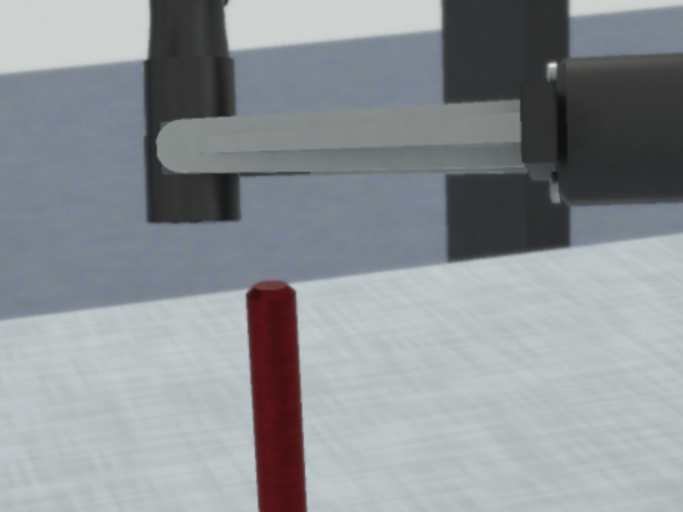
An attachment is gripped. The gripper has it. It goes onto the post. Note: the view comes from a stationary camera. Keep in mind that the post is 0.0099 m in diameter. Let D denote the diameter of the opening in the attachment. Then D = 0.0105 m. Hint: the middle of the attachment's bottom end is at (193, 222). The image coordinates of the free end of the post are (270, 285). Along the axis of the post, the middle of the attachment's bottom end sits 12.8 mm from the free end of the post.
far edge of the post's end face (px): (269, 280)
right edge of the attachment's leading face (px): (241, 221)
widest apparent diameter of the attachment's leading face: 95 px
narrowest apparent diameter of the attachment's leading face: 2 px
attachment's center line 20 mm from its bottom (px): (190, 119)
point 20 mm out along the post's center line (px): (264, 185)
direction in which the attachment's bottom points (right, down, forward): [0.03, 1.00, 0.06]
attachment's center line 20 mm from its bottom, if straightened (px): (186, 121)
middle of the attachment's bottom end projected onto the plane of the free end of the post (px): (198, 285)
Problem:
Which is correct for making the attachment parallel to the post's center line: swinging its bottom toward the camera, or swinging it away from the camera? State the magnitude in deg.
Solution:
16° away
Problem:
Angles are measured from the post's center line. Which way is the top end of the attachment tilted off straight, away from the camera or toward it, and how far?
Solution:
Away from the camera, 16 degrees
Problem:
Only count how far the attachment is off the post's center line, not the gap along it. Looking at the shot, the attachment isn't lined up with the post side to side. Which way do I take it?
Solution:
Right
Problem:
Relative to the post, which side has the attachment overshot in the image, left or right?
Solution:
Left
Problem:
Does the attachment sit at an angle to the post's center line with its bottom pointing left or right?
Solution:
left
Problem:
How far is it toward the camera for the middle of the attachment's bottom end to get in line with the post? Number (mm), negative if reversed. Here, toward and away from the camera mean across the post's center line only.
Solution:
2.4
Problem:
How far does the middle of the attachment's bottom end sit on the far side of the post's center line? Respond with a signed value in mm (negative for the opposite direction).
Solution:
2.4
